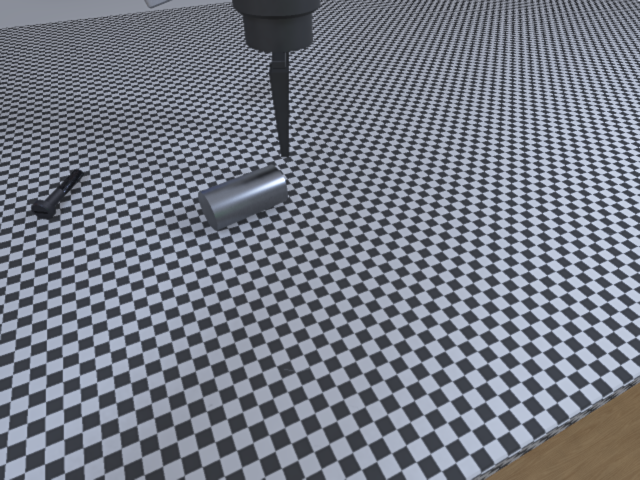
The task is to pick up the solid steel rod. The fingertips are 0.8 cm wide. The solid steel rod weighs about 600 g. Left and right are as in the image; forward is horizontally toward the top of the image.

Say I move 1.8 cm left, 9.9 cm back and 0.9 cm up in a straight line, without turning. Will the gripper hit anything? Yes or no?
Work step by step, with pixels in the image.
Path of the gripper's tip: (285, 136) to (256, 184)
Height above the table: 3.1 cm to 4.0 cm
After 2.4 cm, a finger hits the solid steel rod at (274, 165).
Answer: Yes
